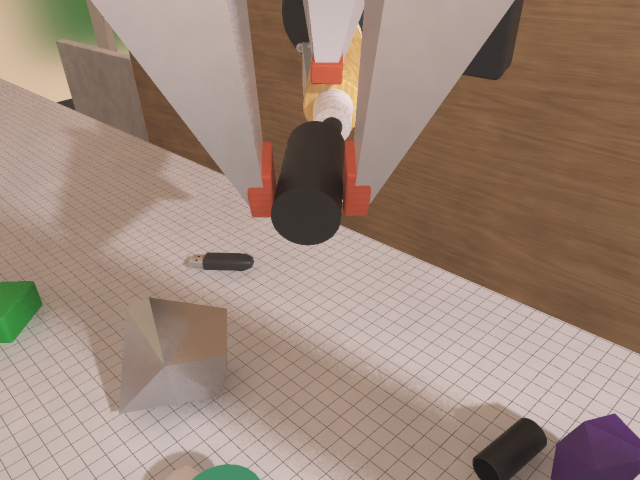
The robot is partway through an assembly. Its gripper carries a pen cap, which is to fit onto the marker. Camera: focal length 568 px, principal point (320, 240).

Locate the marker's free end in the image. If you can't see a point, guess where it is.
(330, 141)
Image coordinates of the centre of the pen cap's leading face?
(316, 147)
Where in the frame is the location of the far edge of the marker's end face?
(330, 147)
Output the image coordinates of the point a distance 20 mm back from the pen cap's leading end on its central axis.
(310, 184)
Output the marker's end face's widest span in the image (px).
13
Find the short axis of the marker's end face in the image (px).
12
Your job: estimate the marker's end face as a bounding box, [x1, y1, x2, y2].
[324, 135, 337, 147]
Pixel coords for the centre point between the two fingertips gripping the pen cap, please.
(309, 200)
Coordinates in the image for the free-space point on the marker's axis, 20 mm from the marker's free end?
(328, 174)
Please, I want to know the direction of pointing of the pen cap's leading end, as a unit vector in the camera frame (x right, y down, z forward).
[0.07, -0.61, 0.79]
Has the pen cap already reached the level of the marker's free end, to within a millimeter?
no
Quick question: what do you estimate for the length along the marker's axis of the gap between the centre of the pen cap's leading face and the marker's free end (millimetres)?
11
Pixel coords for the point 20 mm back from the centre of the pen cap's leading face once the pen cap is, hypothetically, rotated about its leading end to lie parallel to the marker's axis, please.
(312, 182)
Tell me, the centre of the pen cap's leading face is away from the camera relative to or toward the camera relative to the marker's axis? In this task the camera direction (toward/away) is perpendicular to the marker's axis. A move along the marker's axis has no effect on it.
toward
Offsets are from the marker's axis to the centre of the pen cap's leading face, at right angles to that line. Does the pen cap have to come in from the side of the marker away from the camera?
No
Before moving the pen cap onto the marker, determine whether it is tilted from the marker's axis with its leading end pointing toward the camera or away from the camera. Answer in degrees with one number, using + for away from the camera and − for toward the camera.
-1.2
